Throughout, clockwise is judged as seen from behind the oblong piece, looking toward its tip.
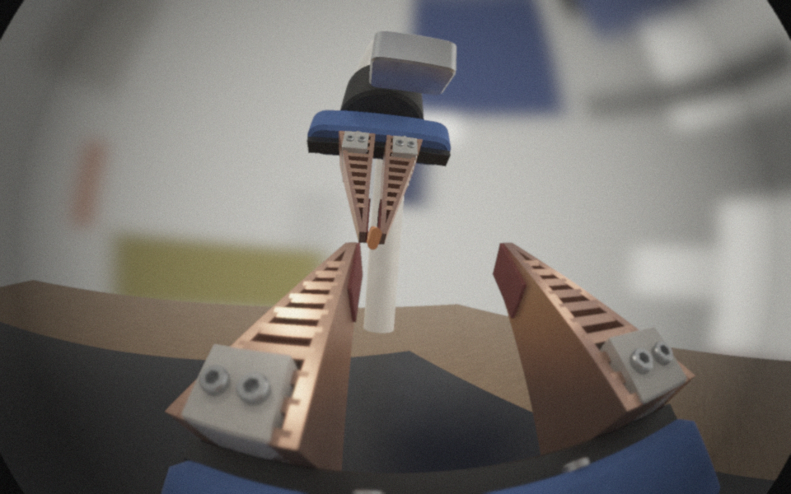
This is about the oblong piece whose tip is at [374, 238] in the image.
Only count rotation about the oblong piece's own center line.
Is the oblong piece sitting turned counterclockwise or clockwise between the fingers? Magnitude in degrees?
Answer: Counterclockwise, 14°
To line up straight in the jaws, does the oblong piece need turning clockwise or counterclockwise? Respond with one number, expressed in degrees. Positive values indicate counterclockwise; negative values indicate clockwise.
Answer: -14
